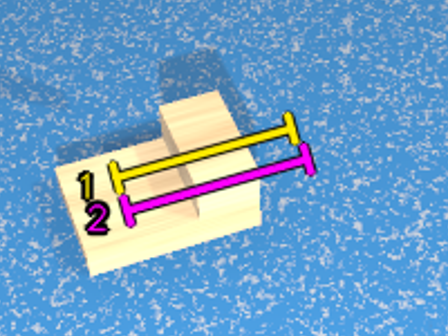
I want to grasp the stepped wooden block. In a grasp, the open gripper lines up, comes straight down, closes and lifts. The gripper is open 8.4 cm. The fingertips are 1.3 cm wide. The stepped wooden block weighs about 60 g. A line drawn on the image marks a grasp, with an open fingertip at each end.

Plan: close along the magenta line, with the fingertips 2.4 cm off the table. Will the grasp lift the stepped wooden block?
Yes.
